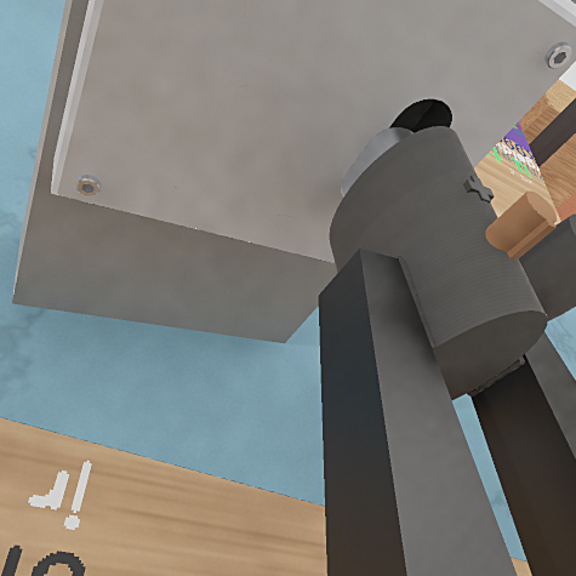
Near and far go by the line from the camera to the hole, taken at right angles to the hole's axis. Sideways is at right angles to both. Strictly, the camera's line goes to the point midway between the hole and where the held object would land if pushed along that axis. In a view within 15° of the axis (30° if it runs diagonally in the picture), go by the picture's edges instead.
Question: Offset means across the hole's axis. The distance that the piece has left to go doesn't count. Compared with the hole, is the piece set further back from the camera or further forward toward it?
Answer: Further back
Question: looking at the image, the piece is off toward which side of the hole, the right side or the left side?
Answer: the left side
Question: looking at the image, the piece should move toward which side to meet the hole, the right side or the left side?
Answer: the right side
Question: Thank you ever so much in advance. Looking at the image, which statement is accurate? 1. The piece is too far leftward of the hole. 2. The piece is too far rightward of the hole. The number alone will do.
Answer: 1
